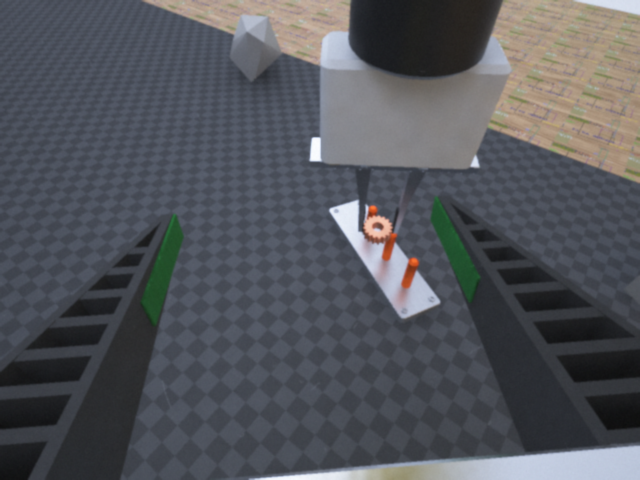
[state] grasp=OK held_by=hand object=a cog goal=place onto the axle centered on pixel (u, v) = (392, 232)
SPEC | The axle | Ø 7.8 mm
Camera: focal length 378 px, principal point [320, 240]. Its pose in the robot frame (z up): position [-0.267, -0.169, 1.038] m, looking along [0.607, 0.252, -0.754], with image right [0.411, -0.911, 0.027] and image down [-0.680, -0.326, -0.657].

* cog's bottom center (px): [376, 233]
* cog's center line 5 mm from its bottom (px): [377, 229]
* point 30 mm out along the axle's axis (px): [399, 204]
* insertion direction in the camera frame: [-0.03, 0.66, 0.75]
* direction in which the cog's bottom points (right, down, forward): [0.00, 0.60, 0.80]
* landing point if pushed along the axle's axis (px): [376, 234]
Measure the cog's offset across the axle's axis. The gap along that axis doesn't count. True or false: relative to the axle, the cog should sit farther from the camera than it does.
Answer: True
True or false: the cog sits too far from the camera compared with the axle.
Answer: False
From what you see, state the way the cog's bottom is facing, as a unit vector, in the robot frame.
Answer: [0.07, 0.01, -1.00]
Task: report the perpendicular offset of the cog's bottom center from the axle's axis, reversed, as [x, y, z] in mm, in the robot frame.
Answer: [7.1, -10.8, 0.0]
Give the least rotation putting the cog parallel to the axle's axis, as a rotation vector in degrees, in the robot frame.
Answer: [-1, 4, 0]
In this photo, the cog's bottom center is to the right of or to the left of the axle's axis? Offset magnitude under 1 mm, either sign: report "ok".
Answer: left
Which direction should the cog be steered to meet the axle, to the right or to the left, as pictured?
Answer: It should be steered to the right.
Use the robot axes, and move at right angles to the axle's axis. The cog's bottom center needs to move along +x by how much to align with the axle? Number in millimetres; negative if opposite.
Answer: 7
